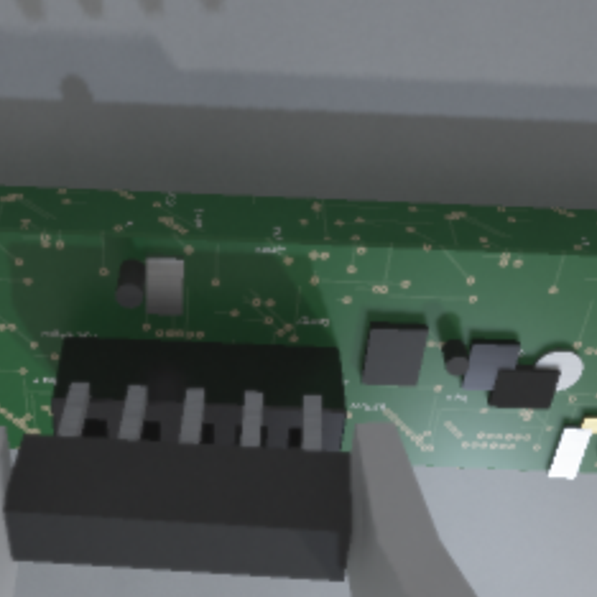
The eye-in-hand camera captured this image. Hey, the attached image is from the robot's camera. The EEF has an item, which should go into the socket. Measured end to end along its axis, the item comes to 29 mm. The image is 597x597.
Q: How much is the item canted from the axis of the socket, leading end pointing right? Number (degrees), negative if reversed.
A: 3.2
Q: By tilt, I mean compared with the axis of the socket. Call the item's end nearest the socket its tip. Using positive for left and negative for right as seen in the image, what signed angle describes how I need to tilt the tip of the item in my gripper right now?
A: 3.2°
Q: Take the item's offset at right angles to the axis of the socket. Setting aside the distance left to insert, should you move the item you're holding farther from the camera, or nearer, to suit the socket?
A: Farther
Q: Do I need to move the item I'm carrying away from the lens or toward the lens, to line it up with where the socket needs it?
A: I need to move it away from the lens.
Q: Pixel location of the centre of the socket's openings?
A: [197, 436]
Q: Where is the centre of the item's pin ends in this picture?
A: [195, 395]
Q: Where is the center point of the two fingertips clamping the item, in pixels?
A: [181, 480]
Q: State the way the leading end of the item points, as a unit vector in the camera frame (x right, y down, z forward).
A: [0.08, -0.71, 0.70]
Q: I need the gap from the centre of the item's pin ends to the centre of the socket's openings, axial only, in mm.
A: 6.6
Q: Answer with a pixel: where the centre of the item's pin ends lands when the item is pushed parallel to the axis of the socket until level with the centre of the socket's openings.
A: [197, 367]
